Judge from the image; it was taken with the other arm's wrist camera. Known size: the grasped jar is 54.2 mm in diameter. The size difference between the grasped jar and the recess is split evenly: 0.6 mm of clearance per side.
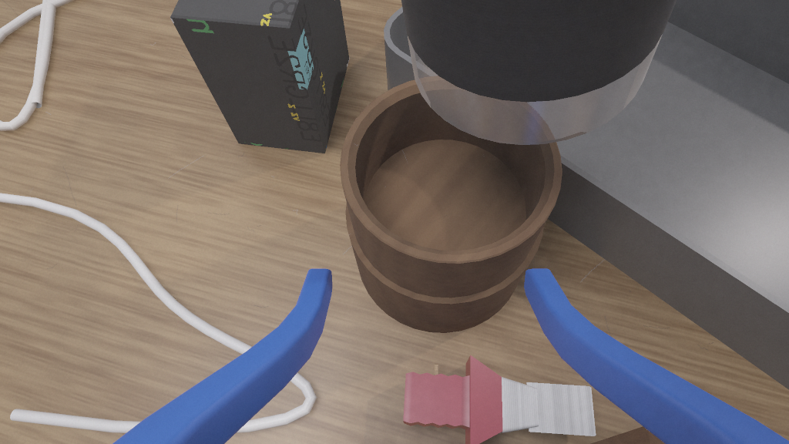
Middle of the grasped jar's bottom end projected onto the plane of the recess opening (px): [504, 132]
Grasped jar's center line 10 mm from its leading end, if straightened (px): [533, 24]
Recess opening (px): [449, 159]

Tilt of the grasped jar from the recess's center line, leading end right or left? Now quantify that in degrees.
Right, 7 degrees

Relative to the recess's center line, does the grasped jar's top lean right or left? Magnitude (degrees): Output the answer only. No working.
Left, 7 degrees
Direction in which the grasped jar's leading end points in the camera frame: [0.15, 0.45, 0.88]
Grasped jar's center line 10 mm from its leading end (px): [528, 24]

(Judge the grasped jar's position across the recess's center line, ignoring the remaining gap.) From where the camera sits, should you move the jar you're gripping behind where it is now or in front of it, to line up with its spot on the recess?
In front

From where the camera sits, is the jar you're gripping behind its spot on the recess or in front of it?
Behind
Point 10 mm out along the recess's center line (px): [452, 139]
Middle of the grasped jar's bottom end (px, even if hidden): [524, 57]
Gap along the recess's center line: 31 mm
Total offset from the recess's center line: 19 mm
